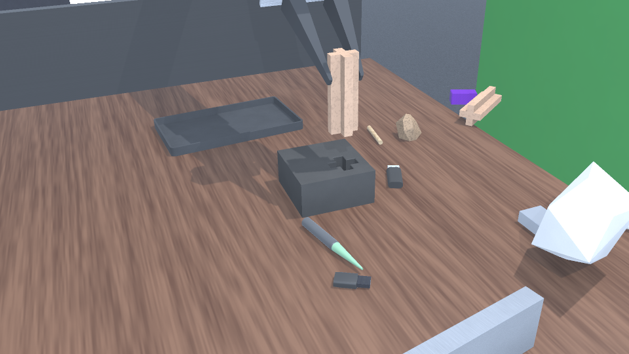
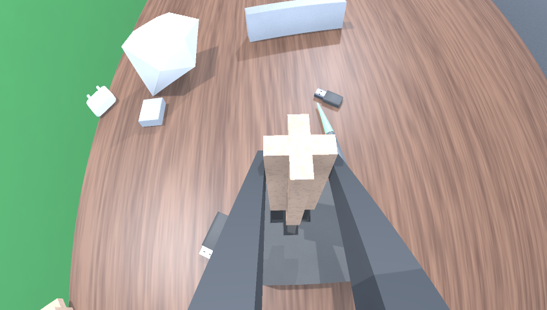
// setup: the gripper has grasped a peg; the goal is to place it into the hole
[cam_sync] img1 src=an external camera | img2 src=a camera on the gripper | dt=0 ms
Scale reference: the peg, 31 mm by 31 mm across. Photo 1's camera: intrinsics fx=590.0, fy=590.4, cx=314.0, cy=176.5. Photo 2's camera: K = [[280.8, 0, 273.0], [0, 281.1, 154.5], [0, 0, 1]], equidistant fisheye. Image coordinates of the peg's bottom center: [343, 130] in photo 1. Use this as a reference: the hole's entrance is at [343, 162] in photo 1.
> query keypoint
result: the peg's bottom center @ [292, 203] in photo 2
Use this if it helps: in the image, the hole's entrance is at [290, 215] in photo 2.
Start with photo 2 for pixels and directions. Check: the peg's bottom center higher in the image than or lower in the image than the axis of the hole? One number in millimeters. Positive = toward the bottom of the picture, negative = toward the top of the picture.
1
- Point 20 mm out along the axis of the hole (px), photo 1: [343, 146]
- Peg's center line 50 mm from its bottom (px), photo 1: [343, 87]
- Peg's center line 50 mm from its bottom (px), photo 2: [295, 177]
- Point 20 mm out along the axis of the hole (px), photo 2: [291, 209]
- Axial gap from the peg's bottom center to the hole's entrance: 39 mm
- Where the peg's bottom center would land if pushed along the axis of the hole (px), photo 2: [290, 216]
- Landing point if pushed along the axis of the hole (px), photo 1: [342, 162]
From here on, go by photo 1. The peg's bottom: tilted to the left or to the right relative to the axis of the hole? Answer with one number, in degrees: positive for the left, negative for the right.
0
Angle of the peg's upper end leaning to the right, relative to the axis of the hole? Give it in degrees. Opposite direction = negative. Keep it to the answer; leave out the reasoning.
0
